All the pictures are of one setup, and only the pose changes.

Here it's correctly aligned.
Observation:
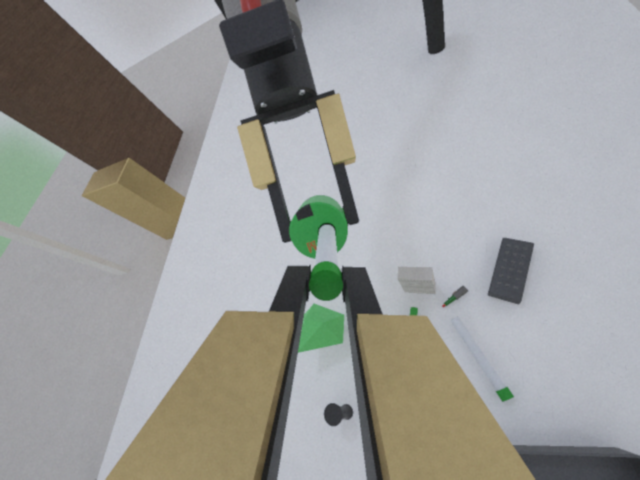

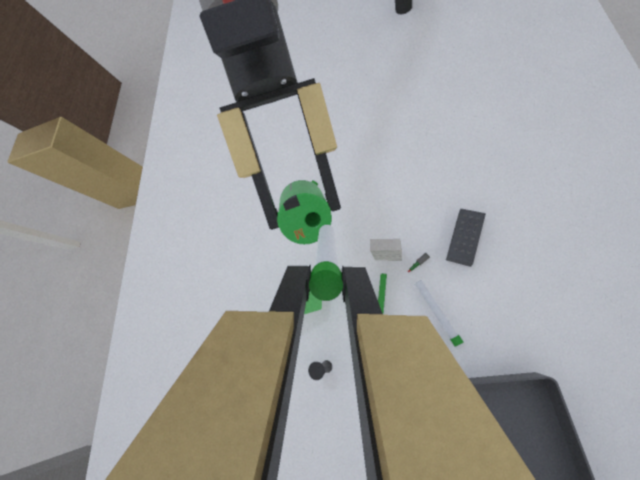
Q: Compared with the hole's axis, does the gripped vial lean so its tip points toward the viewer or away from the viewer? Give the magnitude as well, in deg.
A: away, 10 degrees

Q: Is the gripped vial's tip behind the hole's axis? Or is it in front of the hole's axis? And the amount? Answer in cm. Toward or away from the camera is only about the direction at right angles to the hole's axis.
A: behind, 0.51 cm

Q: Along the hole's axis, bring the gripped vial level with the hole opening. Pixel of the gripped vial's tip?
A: (323, 222)

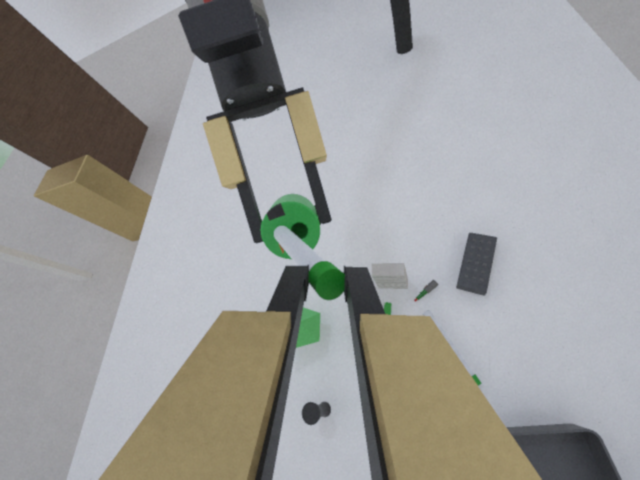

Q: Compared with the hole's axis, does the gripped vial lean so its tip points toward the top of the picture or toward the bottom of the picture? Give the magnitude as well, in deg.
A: 0 degrees

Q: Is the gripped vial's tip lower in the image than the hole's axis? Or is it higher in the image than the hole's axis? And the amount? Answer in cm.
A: lower, 0.07 cm

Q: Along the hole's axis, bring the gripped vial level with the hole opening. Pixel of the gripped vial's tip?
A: (281, 232)

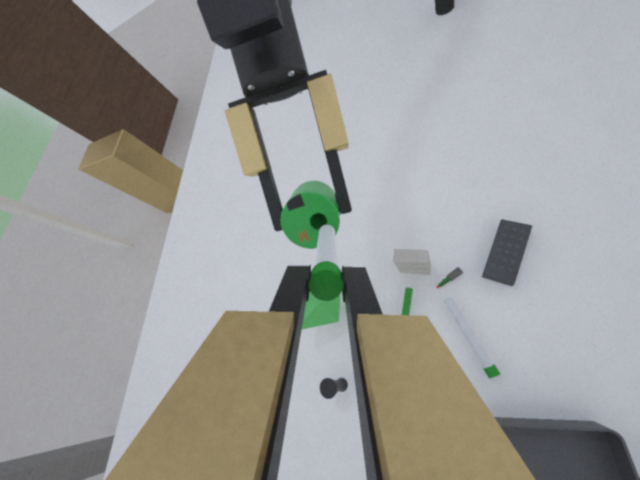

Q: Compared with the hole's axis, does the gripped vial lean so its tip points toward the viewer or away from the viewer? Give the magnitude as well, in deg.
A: away, 6 degrees

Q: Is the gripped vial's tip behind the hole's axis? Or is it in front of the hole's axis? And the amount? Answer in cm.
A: behind, 0.76 cm

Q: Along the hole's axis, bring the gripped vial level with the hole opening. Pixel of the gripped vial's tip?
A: (327, 231)

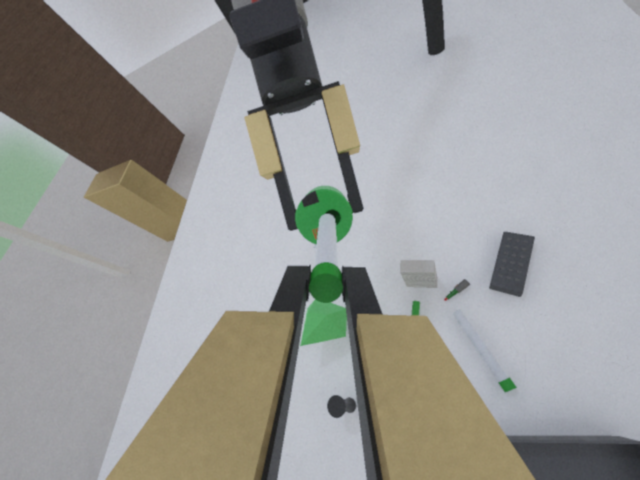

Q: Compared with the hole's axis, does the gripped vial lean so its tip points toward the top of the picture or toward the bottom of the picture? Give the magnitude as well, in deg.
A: up, 7 degrees

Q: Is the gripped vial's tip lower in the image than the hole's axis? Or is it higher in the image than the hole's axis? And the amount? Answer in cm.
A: lower, 0.08 cm

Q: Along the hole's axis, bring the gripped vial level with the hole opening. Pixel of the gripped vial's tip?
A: (327, 219)

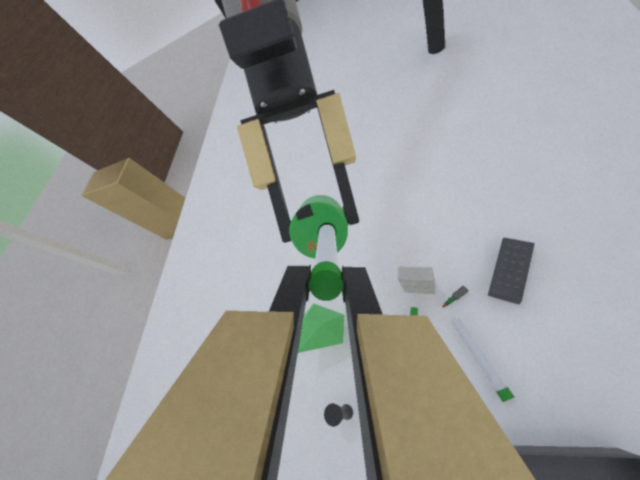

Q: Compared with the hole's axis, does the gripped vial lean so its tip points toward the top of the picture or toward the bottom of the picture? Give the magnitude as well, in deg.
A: 0 degrees

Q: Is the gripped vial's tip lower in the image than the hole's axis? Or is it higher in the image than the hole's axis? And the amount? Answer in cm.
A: lower, 0.01 cm

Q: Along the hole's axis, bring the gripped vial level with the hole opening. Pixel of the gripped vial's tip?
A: (327, 231)

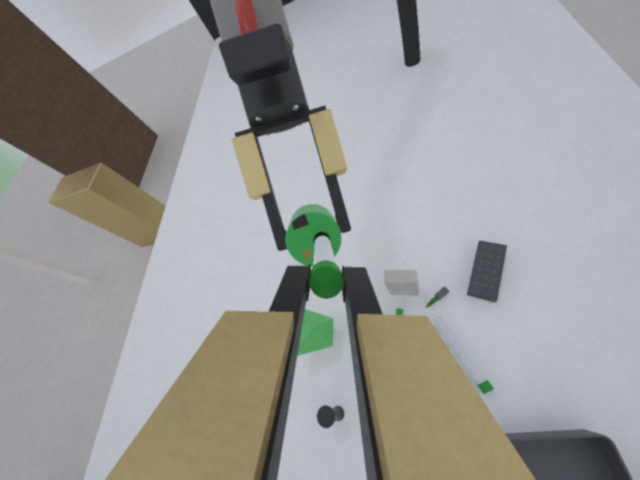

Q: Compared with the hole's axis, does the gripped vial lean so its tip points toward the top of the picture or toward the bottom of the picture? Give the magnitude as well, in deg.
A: down, 5 degrees

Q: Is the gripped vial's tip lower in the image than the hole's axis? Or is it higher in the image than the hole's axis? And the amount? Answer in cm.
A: lower, 0.02 cm

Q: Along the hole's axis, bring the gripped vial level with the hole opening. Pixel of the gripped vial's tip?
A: (321, 240)

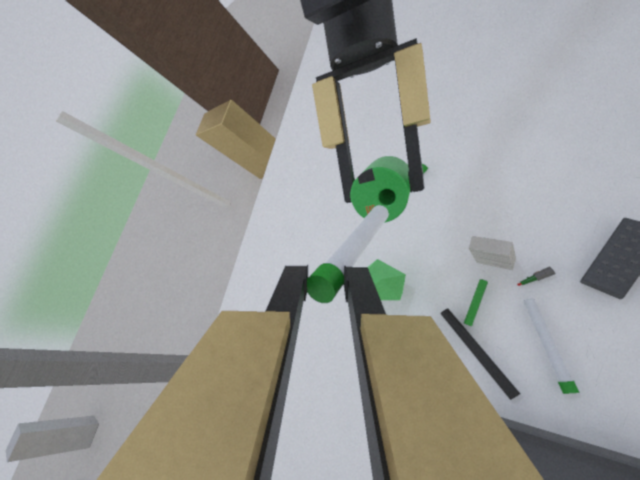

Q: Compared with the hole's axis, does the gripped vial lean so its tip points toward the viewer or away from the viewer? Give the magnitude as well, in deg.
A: toward, 3 degrees

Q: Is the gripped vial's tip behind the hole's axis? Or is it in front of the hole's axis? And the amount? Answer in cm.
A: behind, 0.50 cm

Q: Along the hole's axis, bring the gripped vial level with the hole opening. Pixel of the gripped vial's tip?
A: (385, 202)
